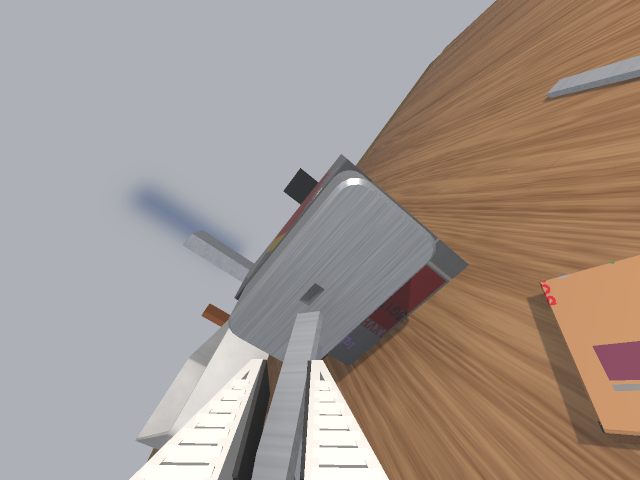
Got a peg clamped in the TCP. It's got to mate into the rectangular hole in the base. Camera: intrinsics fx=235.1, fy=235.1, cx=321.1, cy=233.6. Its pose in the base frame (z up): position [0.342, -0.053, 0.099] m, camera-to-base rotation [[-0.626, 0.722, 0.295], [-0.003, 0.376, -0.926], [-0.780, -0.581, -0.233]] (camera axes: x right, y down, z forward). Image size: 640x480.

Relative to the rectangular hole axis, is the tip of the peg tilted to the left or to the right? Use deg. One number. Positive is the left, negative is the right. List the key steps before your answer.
Tip at (310, 315)
30 mm back along its center line: (291, 396)
If it were straight, that would be at (305, 386)
The difference has a component of 13.9 px to the left
At about 3.31 px/mm, that's 13.9 / 3.31 = 4.2 mm
Its rear end leans asin(4.2 / 30) = 8° that way, so its tip points to the right
Answer: -8
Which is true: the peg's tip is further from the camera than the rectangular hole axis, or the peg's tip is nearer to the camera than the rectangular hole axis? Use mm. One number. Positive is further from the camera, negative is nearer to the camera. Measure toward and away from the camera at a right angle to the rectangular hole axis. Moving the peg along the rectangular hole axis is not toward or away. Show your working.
Tip at (310, 315), rectangular hole at (311, 294)
Gap along the axis ≈ 7.8 mm
Pushed straight in, it lands at (311, 303)
Its miss has a component of 8.4 px further from the camera
Scale that way ≈ 1.86 px/mm
Offset = 8.4 / 1.86 = 4.5 mm
Answer: +4.5
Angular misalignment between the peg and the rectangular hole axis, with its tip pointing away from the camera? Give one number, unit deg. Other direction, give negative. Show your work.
If it were straight, the peg would be seen about 41° from end-on
It's seen about 54° from end-on
Its rear end leans 54 - 41 = 13° further from the camera, so its tip points nearer to the camera
Answer: -13
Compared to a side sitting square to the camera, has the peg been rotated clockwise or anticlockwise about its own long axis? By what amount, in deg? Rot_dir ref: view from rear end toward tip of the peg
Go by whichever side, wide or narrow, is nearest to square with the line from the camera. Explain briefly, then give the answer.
Across its tip, its midline runs from (299, 316) to (321, 314)
Square to the camera, that would run from (298, 312) to (322, 318)
So it's rolled about 31° anticlockwise
Answer: anticlockwise, 31 degrees
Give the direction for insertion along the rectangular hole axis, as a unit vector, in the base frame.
[0.00, -1.00, 0.00]
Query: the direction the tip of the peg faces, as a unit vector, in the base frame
[-0.25, -0.97, 0.00]
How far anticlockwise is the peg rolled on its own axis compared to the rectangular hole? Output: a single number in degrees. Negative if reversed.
-31
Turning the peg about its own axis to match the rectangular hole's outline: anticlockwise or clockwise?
anticlockwise
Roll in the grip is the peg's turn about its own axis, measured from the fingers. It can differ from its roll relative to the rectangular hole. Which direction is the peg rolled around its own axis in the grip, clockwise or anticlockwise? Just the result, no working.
anticlockwise
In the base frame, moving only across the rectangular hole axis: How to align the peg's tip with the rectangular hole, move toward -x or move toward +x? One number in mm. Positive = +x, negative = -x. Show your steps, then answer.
Move to the right ≈ 0.1 mm, along [-0.57, 0.00, -0.82]
Move further from the camera ≈ -4.5 mm, along [0.82, 0.00, -0.57]
x: 0.1 × -0.57 + -4.5 × 0.82 = -3.7 mm
Answer: -3.7
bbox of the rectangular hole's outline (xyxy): [298, 282, 324, 306]
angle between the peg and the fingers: 15 degrees
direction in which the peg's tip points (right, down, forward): [0.16, -0.55, 0.82]
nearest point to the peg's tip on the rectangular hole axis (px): (311, 306)
